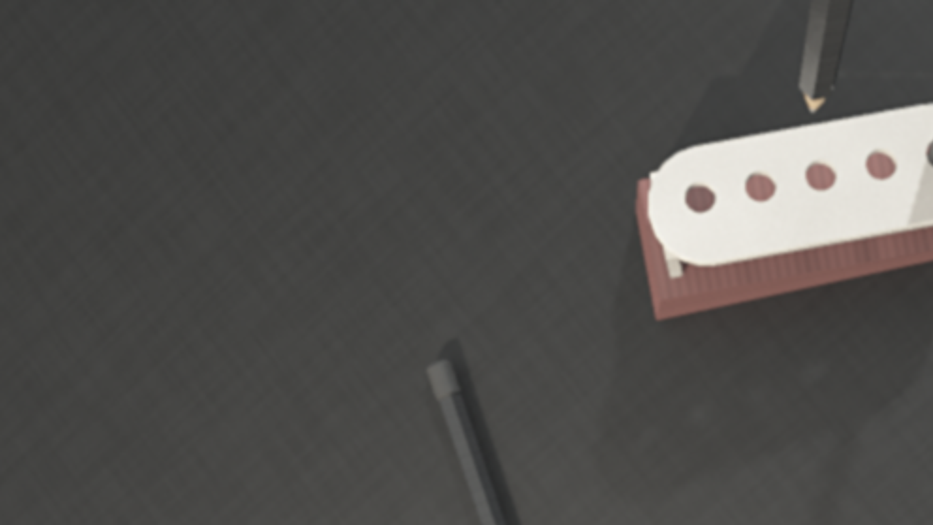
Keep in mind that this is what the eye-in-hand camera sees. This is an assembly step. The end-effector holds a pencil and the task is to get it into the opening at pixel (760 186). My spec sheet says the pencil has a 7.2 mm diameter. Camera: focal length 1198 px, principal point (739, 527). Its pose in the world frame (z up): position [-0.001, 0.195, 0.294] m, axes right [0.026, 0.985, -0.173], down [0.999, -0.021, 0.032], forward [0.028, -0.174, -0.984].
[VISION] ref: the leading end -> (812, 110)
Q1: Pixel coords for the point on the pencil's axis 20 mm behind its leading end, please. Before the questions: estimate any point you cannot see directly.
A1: (819, 73)
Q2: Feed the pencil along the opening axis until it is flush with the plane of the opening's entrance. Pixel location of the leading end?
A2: (800, 174)
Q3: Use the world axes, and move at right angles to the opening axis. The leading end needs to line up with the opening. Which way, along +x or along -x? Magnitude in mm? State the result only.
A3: 2.5 mm +x
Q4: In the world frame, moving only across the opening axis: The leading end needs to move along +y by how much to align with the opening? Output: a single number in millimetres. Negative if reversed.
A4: -9.6
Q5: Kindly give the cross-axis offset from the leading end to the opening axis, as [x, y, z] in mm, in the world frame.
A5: [2.5, -9.6, 1.8]
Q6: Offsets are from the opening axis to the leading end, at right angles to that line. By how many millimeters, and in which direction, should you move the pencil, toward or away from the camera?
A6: 4.0 mm toward the camera
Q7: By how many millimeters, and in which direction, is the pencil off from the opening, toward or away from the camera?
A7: 4.0 mm away from the camera
